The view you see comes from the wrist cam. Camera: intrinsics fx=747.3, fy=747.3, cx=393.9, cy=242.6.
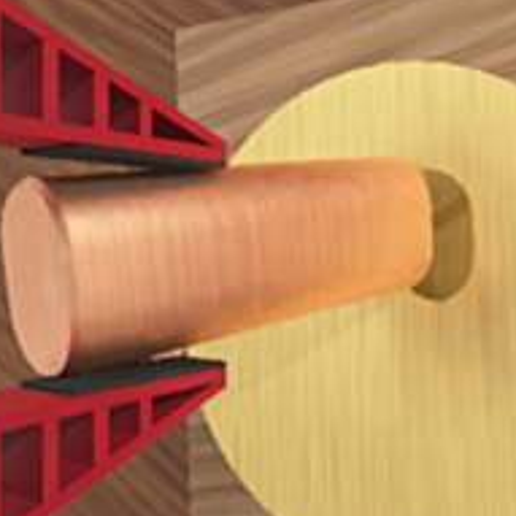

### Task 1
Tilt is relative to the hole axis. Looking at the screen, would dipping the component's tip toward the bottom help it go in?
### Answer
Yes
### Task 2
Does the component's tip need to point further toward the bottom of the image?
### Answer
Yes
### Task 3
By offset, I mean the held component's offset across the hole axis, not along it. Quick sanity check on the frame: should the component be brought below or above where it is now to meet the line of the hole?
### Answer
Below
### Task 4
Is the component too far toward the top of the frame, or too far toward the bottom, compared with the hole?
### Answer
Too far toward the top
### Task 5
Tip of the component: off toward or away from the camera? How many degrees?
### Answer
Toward, 17°
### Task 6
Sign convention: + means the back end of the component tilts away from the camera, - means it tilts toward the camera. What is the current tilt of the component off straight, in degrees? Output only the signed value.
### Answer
+17
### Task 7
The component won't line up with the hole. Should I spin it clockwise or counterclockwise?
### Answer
Spin it 2° counterclockwise.
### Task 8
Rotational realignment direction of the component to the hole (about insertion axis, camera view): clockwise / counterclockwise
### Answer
counterclockwise
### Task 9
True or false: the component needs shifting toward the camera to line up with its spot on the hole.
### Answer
True
